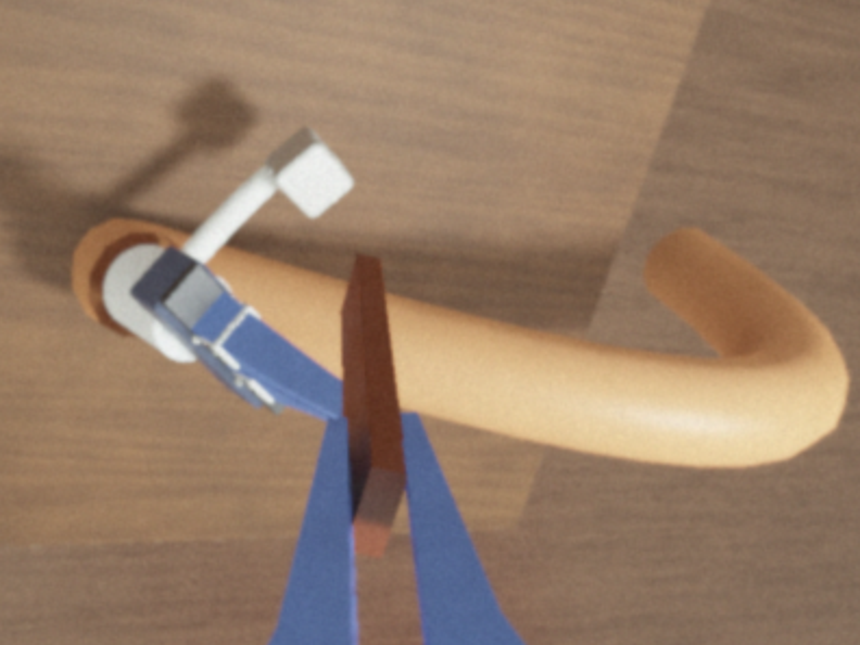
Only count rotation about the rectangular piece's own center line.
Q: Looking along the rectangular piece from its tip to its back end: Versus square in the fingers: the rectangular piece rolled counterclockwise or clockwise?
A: Counterclockwise
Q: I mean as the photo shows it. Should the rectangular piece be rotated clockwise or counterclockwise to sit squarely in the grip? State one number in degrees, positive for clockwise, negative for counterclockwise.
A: -19
